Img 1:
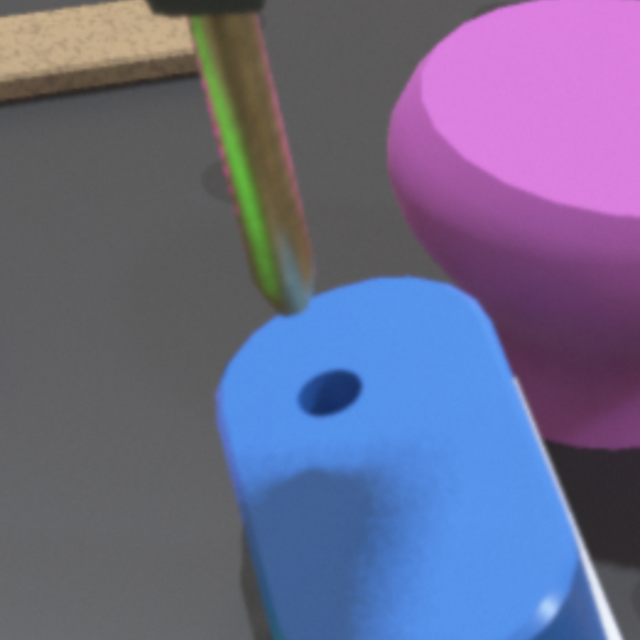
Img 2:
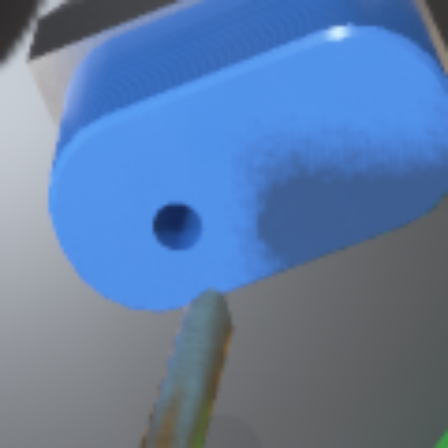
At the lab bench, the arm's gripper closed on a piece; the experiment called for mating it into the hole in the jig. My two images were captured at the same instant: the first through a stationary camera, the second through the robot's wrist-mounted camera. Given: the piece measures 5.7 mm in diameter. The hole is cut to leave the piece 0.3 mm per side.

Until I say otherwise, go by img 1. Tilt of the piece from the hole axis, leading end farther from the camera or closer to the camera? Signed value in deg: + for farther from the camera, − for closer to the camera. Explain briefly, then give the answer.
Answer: Leading end at (292, 308)
20 mm back along its center line: (240, 95)
If it were straight, that would be at (219, 125)
The difference has a component of 26.3 px farther from the camera
At about 6.72 px/mm, that's 26.3 / 6.72 = 3.9 mm
Its tail end leans asin(3.9 / 20) = 11° that way, so its leading end points closer to the camera
So: -11
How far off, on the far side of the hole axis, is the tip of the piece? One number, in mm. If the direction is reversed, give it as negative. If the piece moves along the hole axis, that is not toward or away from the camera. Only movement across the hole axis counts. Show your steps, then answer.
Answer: Img 1: leading end at (292, 308), hole at (329, 393)
Img 2: leading end at (214, 301), hole at (177, 226)
Let g be the gap along the axis, d the offset away from img 1's camera, and s the offset to the right in img 1
s ≈ -0.3 mm
In img 1 it looks 8.0 mm out along the axis: 0.77 g + 0.63 d = 8.0
In img 2 it looks 4.2 mm across the axis (right is positive): -0.89 d - 0.46 s = 4.2
Solving: g = 14.1 mm, d = -4.6 mm
So: -4.6
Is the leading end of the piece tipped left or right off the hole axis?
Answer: left
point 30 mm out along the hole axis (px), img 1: (226, 134)
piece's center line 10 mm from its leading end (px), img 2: (194, 369)
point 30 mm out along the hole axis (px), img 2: (175, 441)
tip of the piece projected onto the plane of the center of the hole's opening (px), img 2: (211, 214)
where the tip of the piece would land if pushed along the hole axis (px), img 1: (338, 424)
